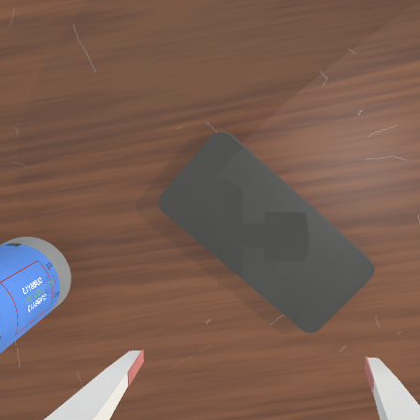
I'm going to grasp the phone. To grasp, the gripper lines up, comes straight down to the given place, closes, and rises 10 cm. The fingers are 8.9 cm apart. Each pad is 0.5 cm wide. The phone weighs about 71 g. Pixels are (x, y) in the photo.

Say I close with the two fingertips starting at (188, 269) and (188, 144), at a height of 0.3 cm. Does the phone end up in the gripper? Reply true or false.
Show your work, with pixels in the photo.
Way in: clear.
The fingers overlap it by 0.5 cm from their tips.
They meet a corner or a slope.
That's too steep for friction to hold.
Answer: false
